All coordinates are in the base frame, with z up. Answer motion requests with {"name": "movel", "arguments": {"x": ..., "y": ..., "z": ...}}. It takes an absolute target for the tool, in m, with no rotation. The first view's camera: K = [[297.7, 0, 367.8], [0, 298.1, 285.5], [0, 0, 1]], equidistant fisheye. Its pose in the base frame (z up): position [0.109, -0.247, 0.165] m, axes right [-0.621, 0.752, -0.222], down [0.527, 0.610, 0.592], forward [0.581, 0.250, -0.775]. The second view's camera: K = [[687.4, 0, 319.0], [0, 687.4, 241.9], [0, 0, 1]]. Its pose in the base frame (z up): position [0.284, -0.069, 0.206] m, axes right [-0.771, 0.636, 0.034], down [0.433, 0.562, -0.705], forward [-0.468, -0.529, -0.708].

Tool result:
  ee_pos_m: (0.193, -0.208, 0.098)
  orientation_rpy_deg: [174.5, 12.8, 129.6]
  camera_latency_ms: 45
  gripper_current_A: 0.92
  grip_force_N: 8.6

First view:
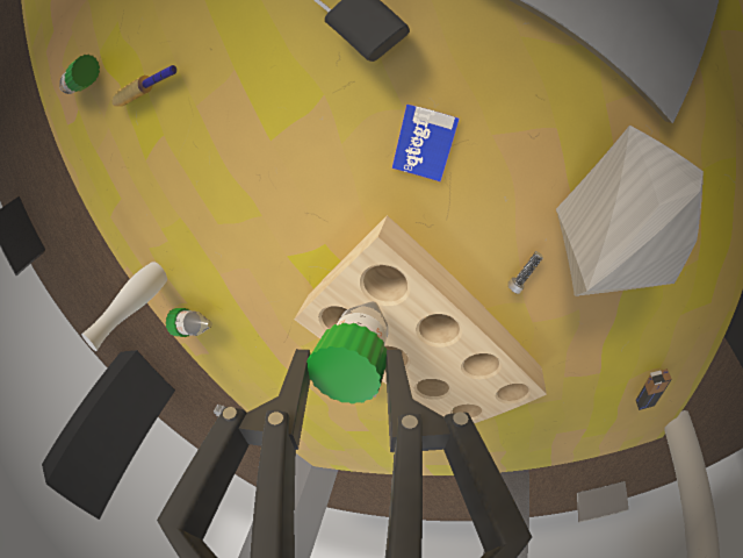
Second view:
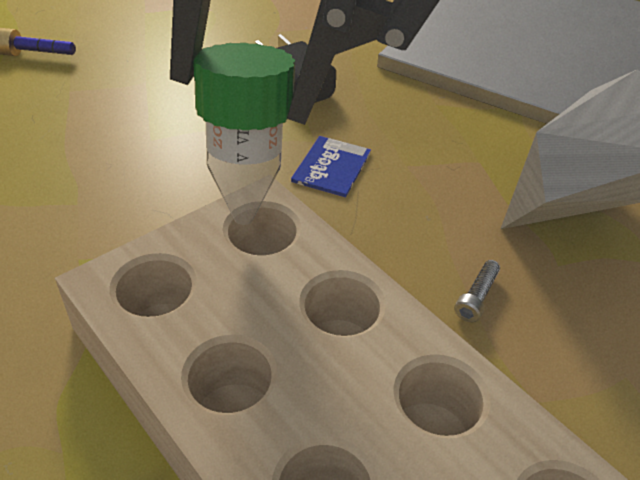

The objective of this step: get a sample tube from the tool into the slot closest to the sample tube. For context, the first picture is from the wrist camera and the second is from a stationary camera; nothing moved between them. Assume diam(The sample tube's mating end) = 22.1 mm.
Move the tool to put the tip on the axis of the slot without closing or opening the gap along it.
{"name": "movel", "arguments": {"x": 0.185, "y": -0.209, "z": 0.098}}
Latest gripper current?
0.92 A
